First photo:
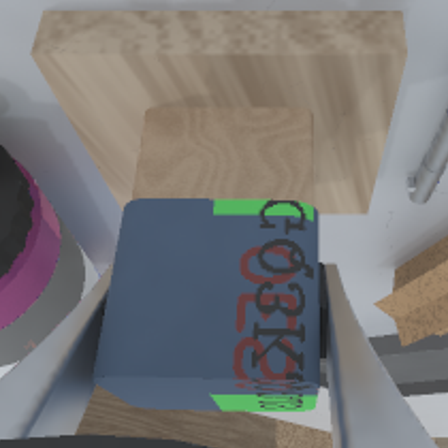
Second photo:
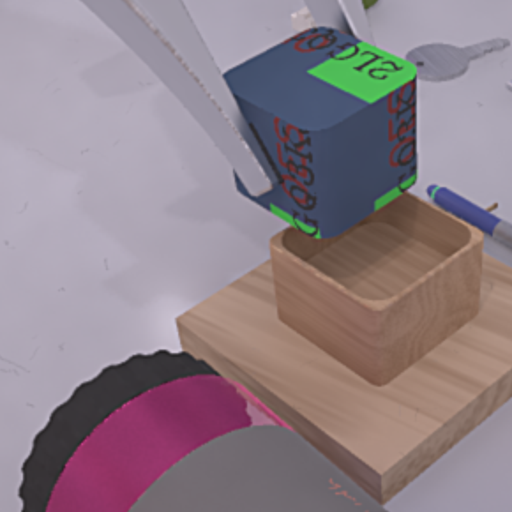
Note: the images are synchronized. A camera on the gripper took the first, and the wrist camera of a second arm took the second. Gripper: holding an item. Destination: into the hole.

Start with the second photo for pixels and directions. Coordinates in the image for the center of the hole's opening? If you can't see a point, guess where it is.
(375, 237)
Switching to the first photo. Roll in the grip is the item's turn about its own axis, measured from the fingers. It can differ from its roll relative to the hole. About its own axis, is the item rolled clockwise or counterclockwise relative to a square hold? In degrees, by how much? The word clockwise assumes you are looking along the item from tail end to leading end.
0 degrees
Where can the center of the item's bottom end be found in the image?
(228, 238)
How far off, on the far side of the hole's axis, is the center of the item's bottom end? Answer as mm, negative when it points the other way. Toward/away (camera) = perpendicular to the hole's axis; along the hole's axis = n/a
-22
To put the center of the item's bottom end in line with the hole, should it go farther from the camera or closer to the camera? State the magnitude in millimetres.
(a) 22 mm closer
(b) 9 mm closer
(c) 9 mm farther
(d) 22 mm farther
d
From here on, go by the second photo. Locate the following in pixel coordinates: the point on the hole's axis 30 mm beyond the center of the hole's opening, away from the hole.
(373, 144)
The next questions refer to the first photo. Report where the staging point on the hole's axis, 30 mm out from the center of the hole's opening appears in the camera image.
(222, 360)
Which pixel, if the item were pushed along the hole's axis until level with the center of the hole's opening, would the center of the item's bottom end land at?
(230, 208)
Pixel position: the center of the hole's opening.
(229, 243)
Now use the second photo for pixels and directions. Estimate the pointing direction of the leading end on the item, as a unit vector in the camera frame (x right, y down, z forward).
[0.06, 0.70, 0.71]
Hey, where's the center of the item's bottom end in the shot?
(326, 181)
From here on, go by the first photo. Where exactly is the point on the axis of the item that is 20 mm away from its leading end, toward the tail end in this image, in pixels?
(220, 327)
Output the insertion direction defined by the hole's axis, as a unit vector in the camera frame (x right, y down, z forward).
[0.00, -0.86, 0.51]
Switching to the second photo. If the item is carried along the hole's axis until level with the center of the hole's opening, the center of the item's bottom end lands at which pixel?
(327, 202)
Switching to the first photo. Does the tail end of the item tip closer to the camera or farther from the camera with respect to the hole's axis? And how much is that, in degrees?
0 degrees
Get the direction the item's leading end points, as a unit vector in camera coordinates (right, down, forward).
[0.02, -0.86, 0.51]
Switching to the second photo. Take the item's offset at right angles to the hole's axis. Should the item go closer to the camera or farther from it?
Closer
